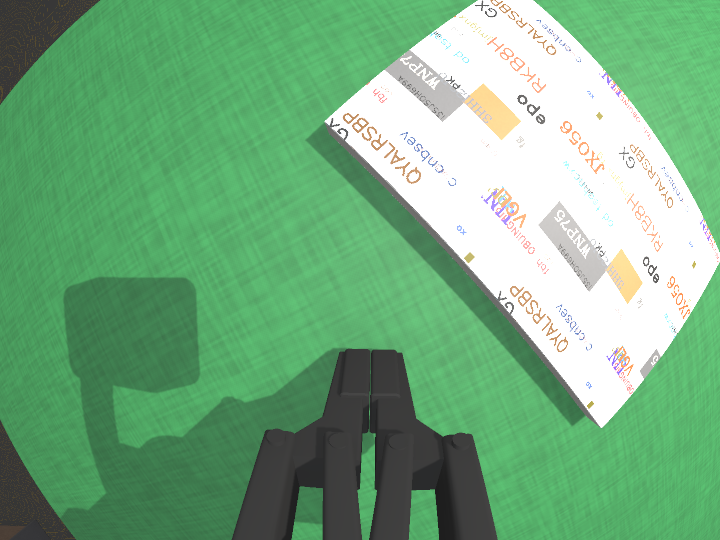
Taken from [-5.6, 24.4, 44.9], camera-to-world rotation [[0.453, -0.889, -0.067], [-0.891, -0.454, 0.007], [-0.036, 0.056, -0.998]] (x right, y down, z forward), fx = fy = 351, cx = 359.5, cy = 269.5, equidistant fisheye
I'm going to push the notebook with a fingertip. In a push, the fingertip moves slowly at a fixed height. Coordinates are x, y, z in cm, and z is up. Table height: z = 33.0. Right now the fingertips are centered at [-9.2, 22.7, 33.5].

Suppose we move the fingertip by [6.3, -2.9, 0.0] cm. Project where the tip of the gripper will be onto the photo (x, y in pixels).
[529, 241]

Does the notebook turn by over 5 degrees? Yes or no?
No
